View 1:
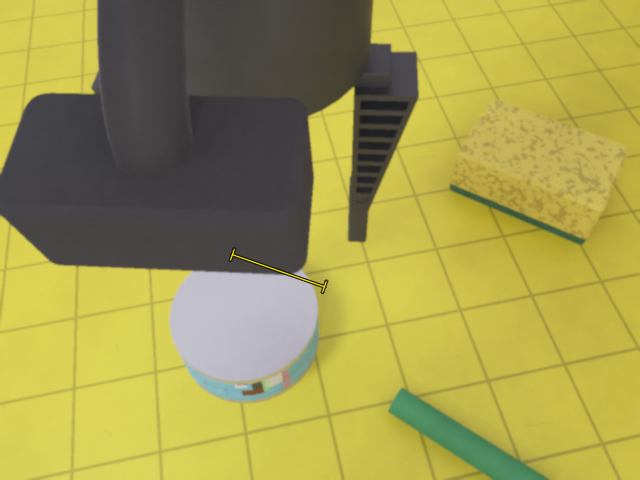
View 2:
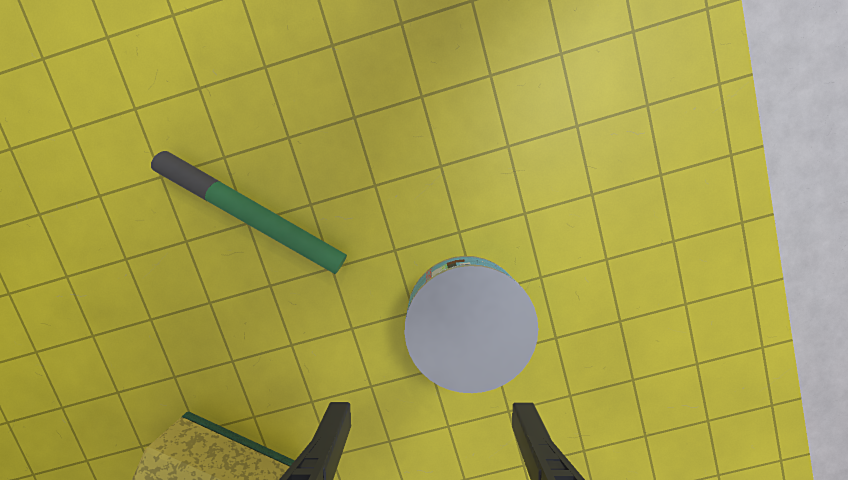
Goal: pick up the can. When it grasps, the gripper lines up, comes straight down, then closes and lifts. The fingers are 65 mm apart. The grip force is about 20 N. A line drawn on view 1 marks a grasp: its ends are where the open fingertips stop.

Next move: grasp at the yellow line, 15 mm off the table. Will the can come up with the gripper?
No
